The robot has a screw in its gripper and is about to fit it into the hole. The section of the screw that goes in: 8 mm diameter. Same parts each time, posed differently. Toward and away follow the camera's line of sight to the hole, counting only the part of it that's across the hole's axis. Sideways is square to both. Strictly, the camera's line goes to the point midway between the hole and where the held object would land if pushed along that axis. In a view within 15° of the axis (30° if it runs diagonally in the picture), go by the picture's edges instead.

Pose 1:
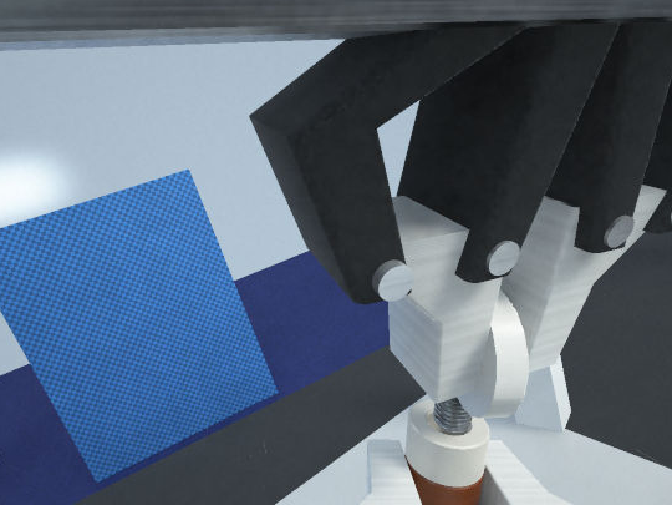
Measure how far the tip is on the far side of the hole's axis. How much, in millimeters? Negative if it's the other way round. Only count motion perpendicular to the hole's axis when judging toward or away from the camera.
-2.7

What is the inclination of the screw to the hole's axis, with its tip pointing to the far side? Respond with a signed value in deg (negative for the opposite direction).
13

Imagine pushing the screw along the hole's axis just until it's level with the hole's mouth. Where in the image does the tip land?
(450, 428)

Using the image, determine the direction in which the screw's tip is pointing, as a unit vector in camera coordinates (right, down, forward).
[0.04, 0.86, 0.50]

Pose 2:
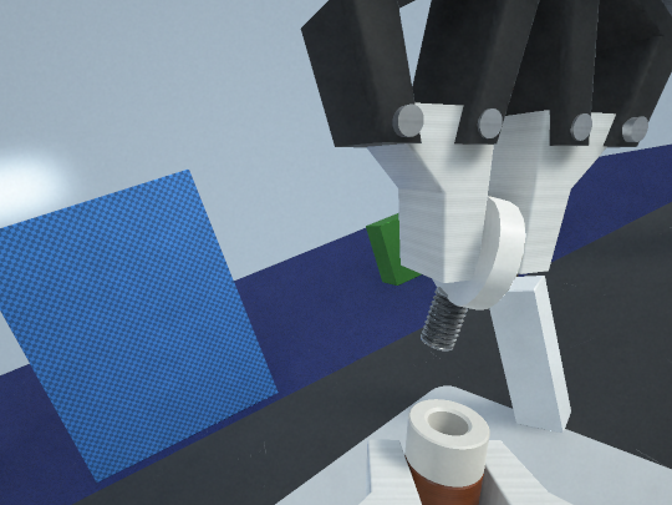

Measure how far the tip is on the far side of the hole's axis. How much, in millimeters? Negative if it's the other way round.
7.0

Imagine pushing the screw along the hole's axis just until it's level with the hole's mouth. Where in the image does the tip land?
(430, 399)

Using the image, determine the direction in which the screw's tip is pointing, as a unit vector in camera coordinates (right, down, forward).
[-0.20, 0.92, 0.32]

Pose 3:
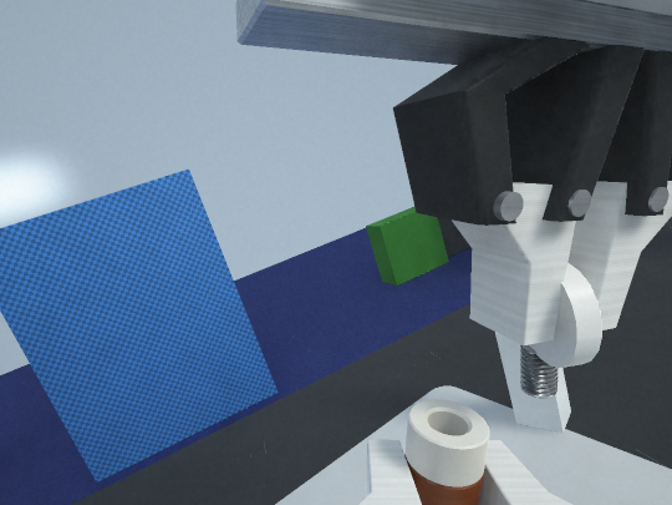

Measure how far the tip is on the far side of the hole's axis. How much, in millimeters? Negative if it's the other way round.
20.1

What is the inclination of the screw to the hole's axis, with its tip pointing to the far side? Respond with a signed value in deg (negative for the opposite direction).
9

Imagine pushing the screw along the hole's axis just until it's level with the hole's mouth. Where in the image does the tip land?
(536, 397)

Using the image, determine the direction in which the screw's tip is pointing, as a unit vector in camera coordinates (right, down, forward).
[0.18, 0.92, 0.35]
